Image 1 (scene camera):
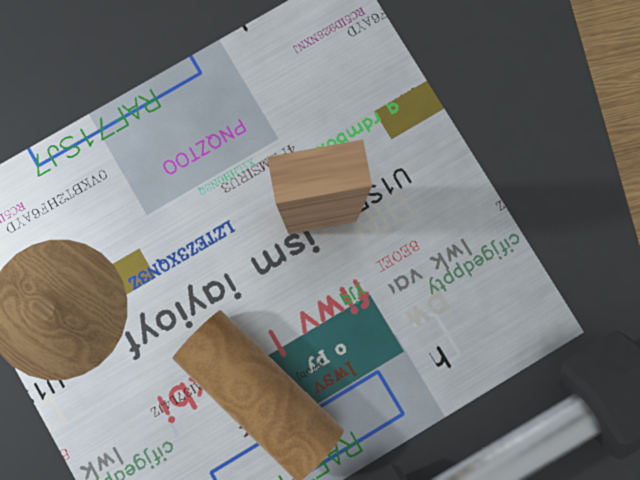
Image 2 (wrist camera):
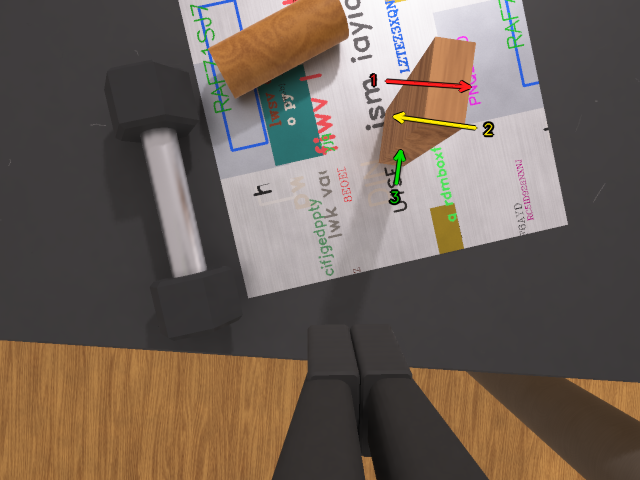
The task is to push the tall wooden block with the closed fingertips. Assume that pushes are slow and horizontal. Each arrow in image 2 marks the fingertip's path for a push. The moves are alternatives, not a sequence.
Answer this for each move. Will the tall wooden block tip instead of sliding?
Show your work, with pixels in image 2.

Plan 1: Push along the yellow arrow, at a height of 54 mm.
Center of mass: (415, 117)
Path: (474, 127) to (394, 116)
The push is 54 mm up, and the edge of the base is 10 mm past the center of mass.
Tipping takes table friction over about 0.2, and most tables have more.
Answer: Yes

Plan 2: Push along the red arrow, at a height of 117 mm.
Center of mass: (415, 117)
Path: (387, 81) to (468, 86)
The push is 117 mm up, and the edge of the base is 10 mm past the center of mass.
Tipping takes table friction over about 0.1, and most tables have more.
Answer: Yes
